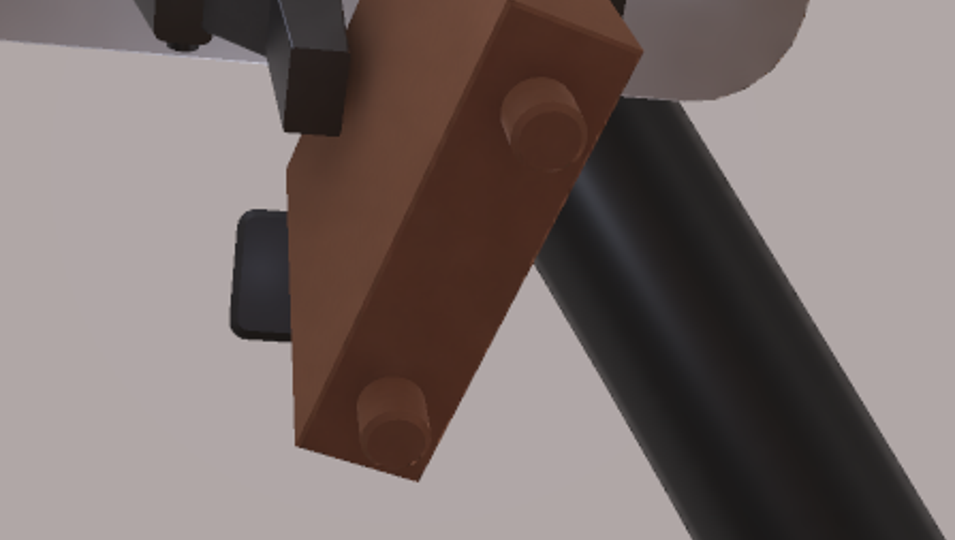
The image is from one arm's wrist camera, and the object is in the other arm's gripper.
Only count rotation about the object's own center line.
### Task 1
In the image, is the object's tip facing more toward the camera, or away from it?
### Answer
toward

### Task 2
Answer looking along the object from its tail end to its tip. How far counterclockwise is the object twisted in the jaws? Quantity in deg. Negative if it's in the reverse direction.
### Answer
16
